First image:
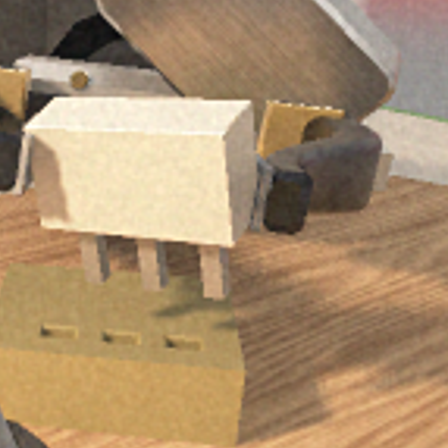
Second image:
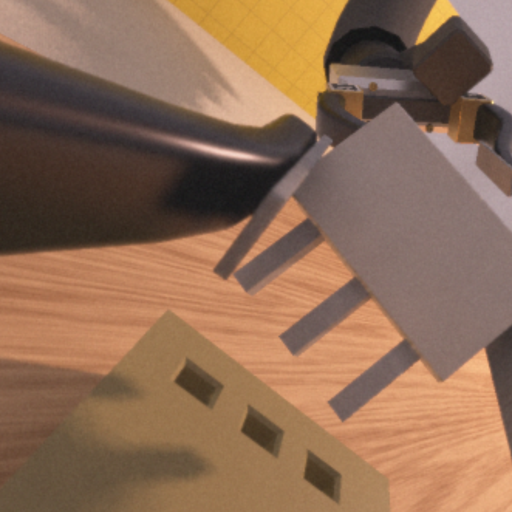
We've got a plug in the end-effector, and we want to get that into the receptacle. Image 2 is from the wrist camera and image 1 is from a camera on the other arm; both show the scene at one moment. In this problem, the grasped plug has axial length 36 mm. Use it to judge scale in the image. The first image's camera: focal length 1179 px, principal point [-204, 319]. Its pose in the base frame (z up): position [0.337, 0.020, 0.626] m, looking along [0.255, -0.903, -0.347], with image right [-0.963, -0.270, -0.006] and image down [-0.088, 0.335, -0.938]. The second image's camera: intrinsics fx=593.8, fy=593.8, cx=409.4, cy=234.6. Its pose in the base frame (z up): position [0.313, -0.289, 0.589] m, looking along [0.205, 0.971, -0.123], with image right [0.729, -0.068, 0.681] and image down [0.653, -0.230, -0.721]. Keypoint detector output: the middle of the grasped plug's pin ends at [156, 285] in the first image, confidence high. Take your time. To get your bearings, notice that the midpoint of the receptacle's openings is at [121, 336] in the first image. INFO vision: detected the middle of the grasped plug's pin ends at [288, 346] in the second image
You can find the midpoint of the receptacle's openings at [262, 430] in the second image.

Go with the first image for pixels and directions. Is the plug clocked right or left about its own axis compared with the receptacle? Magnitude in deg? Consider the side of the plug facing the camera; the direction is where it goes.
left, 24 degrees

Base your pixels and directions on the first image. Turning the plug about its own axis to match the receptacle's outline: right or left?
right

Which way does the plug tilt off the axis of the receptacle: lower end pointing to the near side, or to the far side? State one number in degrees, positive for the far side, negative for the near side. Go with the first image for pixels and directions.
14

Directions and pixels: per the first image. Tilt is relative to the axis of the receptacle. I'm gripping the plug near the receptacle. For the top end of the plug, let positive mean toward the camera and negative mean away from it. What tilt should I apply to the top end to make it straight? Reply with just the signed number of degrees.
-14

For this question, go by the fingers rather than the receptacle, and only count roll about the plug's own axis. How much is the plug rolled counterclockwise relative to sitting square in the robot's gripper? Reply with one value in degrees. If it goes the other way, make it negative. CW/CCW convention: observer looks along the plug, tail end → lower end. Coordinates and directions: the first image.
-21

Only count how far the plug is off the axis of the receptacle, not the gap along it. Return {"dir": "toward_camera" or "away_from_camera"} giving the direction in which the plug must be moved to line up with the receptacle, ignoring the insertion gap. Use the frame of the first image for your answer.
{"dir": "away_from_camera"}
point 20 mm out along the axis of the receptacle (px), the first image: [130, 239]
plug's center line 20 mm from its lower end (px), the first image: [143, 193]
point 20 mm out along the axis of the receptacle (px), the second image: [351, 337]
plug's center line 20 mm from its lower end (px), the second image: [392, 264]
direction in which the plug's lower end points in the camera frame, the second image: [-0.78, 0.61, -0.15]
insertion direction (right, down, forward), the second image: [-0.68, 0.72, 0.12]
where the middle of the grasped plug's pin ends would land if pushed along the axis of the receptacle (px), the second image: [236, 401]
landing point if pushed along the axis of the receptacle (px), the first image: [150, 343]
